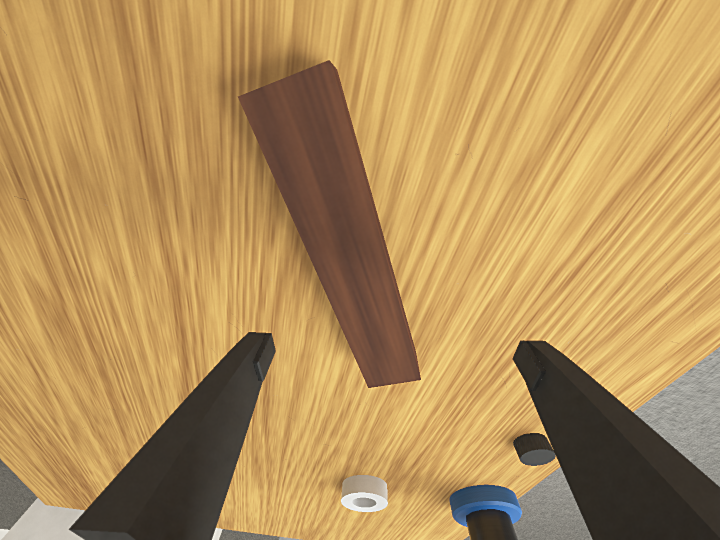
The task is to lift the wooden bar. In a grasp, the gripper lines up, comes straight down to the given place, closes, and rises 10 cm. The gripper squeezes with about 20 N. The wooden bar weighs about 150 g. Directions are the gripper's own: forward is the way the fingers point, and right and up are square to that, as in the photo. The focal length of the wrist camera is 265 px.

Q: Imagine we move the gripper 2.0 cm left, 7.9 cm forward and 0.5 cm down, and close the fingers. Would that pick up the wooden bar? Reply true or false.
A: true
